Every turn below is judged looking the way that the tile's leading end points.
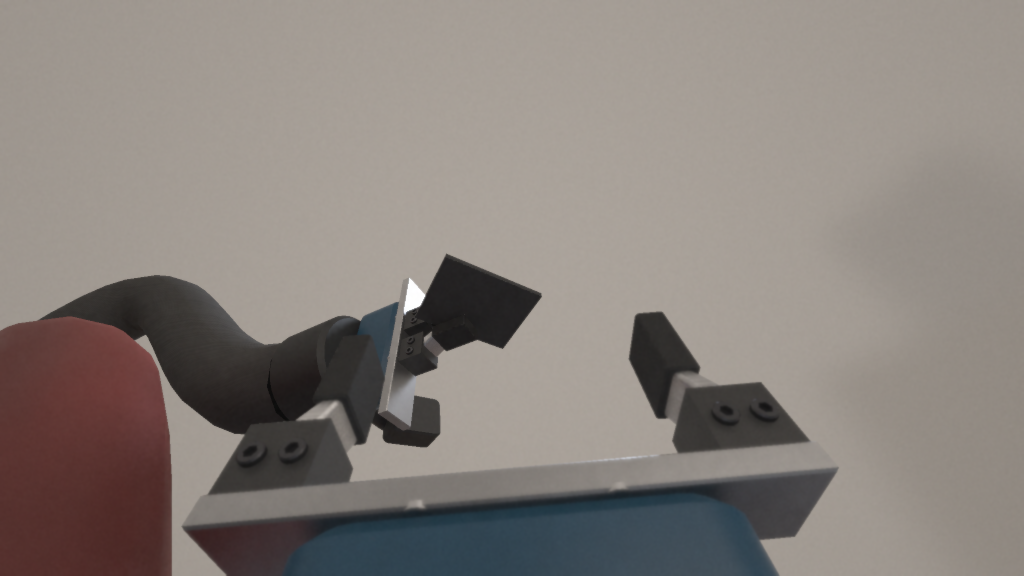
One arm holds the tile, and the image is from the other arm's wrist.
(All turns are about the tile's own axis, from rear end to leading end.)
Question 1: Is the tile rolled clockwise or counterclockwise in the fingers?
Counterclockwise
